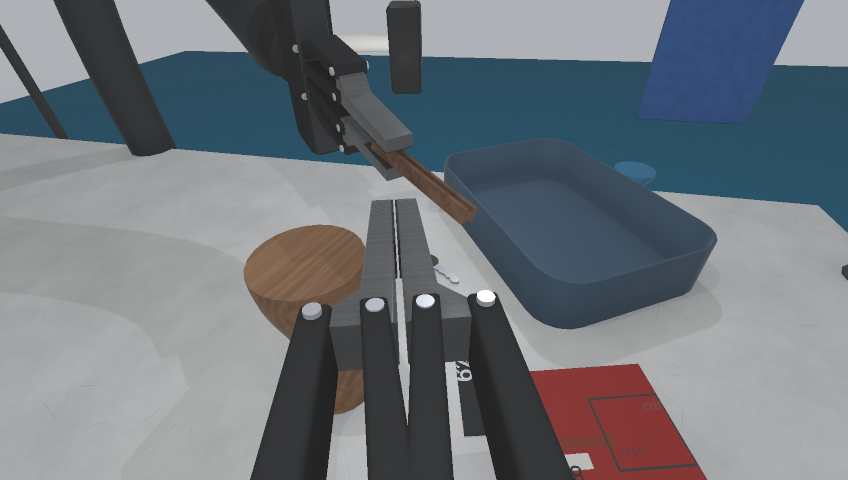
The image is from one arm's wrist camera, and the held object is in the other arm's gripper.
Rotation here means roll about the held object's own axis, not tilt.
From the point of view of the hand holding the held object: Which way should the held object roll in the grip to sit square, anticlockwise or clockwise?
Clockwise

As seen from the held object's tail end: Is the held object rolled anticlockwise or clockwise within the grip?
Anticlockwise
